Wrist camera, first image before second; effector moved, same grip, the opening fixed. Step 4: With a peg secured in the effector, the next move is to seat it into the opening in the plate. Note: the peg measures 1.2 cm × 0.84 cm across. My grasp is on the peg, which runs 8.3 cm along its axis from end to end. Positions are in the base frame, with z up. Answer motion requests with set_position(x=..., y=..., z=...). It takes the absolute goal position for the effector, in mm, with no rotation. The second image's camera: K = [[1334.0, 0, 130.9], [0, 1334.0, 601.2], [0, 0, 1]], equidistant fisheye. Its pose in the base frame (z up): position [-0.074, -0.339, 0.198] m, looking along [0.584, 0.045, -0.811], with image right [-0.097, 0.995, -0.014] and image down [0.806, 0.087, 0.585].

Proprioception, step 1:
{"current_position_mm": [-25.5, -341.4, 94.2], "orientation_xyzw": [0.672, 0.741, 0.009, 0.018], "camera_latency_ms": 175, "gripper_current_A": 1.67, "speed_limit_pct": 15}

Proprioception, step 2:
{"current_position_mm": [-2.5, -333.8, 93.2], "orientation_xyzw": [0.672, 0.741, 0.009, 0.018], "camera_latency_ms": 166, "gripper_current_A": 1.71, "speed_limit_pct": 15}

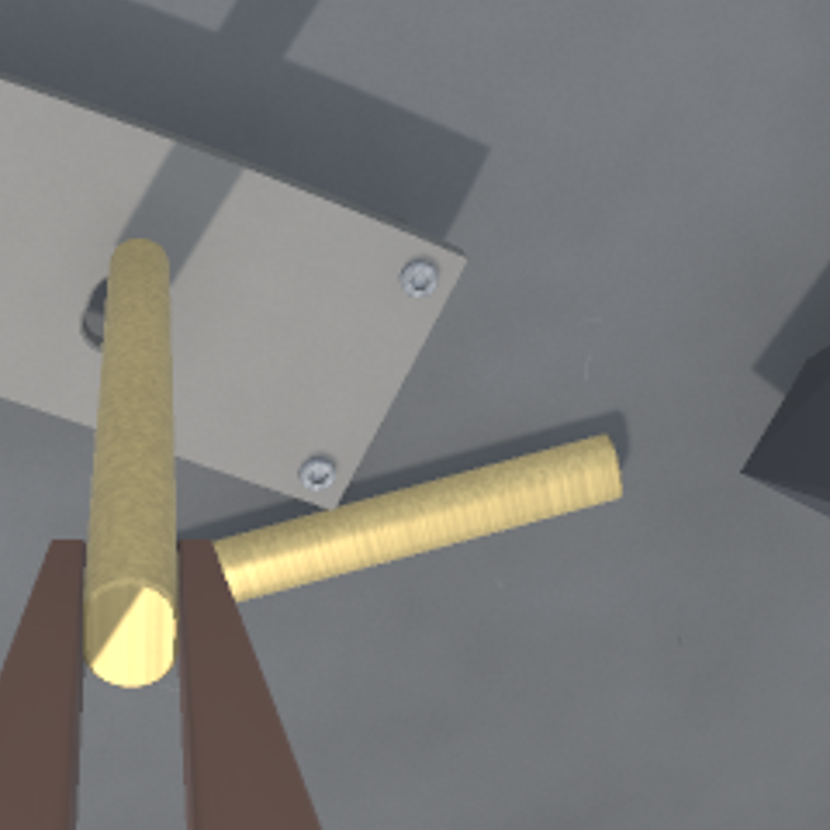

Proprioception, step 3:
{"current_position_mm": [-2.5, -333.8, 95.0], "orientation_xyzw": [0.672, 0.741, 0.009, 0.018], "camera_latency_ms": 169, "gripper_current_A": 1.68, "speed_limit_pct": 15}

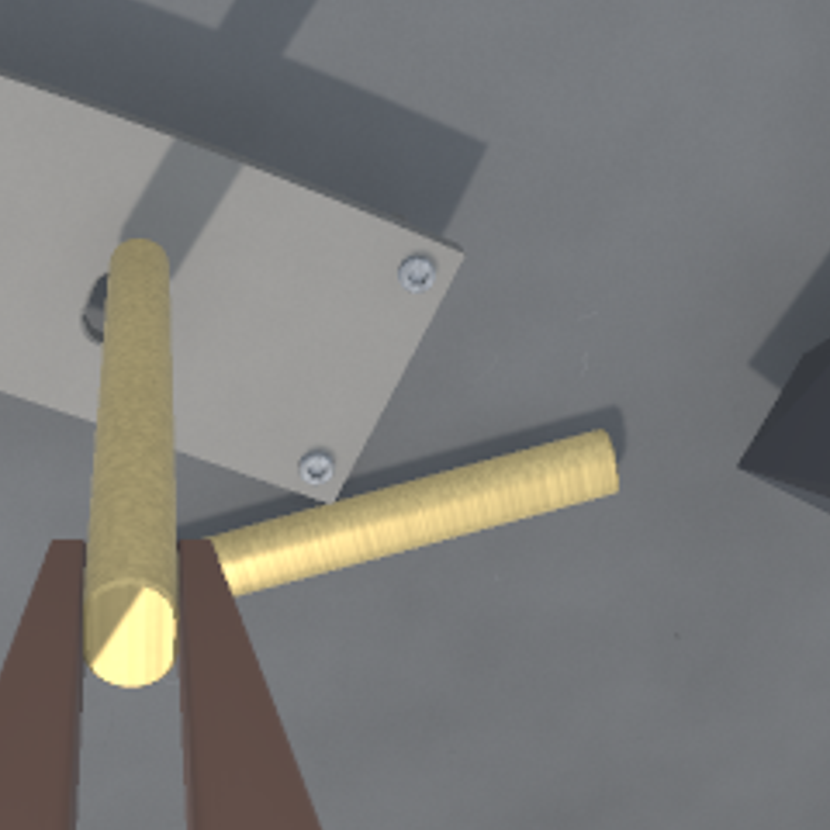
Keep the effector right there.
set_position(x=-2.5, y=-333.8, z=95.0)

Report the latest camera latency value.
169 ms
